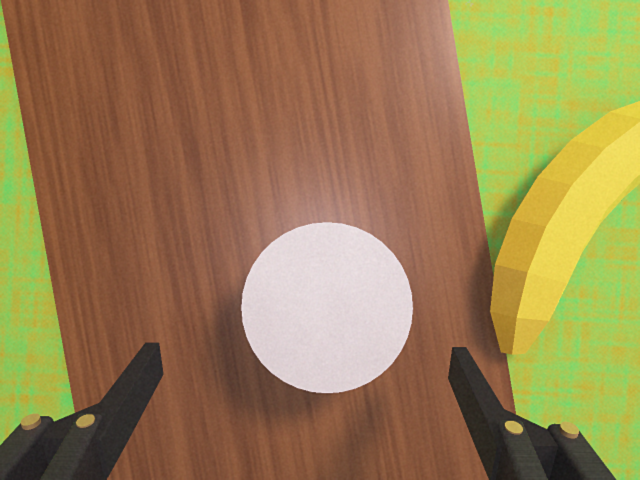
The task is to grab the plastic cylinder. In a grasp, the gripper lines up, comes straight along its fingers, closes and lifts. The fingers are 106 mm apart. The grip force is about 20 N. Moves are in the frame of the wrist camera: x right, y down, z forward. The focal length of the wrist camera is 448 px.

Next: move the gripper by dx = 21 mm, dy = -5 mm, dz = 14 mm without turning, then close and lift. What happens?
It's held firmly, and lifts cleanly.
